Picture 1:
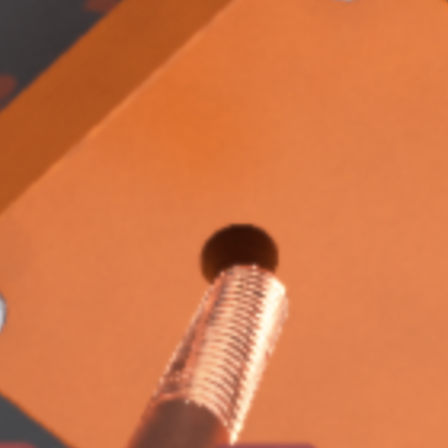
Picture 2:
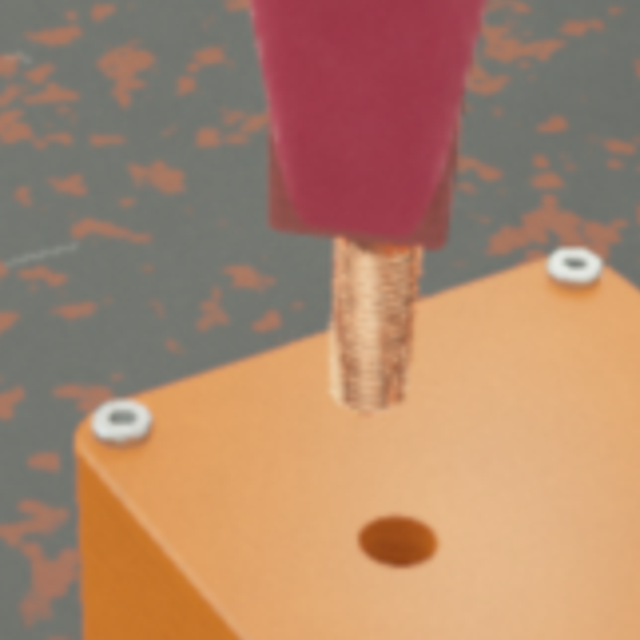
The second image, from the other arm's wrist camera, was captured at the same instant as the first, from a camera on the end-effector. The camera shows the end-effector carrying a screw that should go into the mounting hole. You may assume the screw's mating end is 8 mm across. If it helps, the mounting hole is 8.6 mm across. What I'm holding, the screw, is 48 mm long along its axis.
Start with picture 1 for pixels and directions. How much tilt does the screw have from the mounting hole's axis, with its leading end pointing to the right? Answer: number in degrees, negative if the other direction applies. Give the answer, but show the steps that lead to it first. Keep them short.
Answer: Leading end at (249,300)
20 mm back along its center line: (197,410)
If it were straight, that would be at (268,398)
The difference has a component of 71.4 px to the left
At about 12.3 px/mm, that's 71.4 / 12.3 = 5.8 mm
Its tail end leans asin(5.8 / 20) = 17° that way, so its leading end points to the right
So: +17

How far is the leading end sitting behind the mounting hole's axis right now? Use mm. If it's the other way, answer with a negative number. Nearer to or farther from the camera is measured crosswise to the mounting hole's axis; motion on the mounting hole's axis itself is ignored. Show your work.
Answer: Picture 1: leading end at (249,300), mounting hole at (239,259)
Picture 2: leading end at (368,386), mounting hole at (398,541)
Let g be the gap along the axis, d the offset away from picture 1's camera, and s the offset to the right in picture 1
s ≈ 0.2 mm
In picture 1 it looks 4.1 mm out along the axis: 0.39 g + 0.92 d = 4.1
In picture 2 it looks 15.1 mm out along the axis: 0.76 g + 0.03 d + 0.65 s = 15.1
Solving: g = 19.9 mm, d = -4.0 mm
So: -4.0

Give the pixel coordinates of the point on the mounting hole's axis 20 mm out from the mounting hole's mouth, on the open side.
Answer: (254,338)

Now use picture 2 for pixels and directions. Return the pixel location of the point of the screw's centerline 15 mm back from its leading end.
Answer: (375,291)

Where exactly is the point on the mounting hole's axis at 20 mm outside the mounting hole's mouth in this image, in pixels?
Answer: (409,387)

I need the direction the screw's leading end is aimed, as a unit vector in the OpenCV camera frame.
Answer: [-0.01, 0.58, 0.81]

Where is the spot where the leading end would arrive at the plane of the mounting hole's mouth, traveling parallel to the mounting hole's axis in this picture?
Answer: (359,538)

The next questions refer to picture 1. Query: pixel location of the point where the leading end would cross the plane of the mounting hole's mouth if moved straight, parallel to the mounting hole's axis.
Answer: (234,225)

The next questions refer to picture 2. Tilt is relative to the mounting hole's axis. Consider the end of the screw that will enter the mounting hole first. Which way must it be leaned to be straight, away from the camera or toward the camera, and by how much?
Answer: Toward the camera, 17°

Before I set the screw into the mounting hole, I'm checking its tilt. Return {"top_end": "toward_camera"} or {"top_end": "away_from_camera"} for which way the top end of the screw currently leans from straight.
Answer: {"top_end": "toward_camera"}
